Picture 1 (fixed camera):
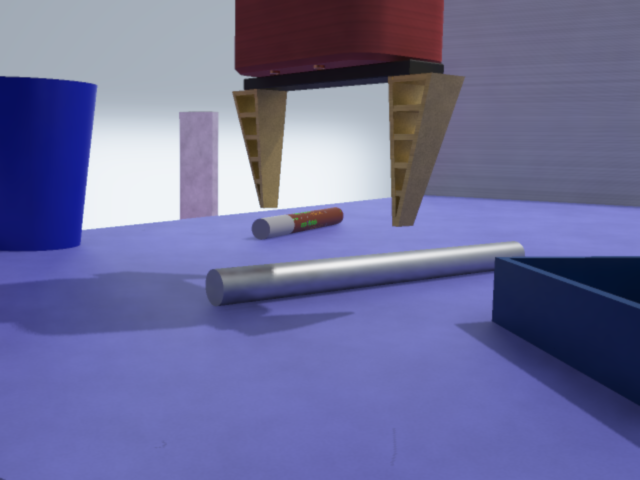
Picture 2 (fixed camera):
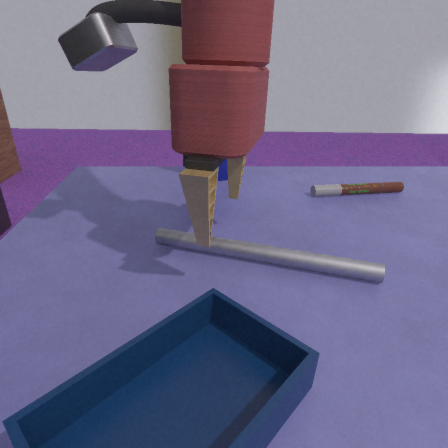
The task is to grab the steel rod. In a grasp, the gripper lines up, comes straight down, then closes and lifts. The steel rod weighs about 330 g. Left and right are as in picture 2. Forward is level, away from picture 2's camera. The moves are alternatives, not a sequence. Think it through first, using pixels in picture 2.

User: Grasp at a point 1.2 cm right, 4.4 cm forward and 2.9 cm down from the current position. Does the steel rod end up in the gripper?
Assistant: Open fingertips: (219, 247) and (241, 208)
Their height above the table: 0.8 cm
Way in: a finger hits the steel rod at (224, 241).
Answer: No

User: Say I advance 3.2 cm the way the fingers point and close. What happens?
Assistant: Open fingertips: (204, 278) and (231, 226)
Their height above the table: 0.5 cm
Way in: clear.
The fingers overlap it by 1.1 cm from their tips.
Width at the pads: 1.6 cm
Once gripped, the pads press on it head-on.
Weight: about 330 g
Center of mass: (261, 253), 4.0 cm horizontally from the middle of where it's gripped
The pads can hold that.
Answer: It's held firmly, and lifts cleanly.

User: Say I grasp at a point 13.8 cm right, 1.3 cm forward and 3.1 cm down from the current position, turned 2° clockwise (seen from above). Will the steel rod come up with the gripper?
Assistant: Open fingertips: (364, 272) and (356, 224)
Their height above the table: 0.6 cm
Way in: a finger hits the steel rod at (373, 264).
Answer: No
